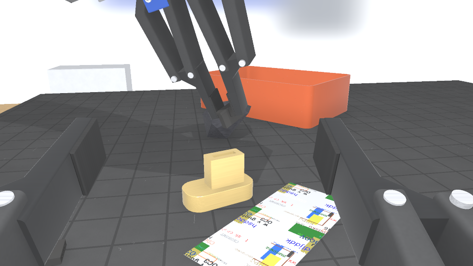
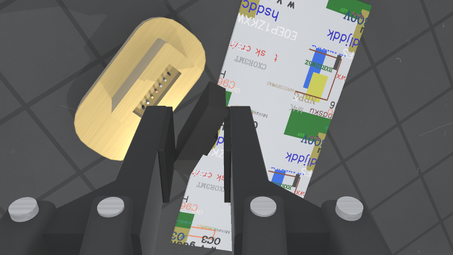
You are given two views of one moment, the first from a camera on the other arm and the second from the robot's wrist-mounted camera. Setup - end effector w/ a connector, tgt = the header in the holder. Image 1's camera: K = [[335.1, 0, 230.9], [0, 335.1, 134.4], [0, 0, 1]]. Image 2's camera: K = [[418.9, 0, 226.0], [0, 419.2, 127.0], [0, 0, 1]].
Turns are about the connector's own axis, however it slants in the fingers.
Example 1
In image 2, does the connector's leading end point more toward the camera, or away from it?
away
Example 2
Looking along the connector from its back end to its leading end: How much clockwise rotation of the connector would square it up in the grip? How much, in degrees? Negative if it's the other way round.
-28
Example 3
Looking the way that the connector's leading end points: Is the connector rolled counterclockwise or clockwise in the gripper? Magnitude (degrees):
clockwise, 28°
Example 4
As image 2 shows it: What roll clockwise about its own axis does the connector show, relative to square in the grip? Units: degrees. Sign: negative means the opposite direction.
28
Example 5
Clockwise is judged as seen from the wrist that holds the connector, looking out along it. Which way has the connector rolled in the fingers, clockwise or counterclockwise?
clockwise
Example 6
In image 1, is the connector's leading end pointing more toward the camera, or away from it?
away
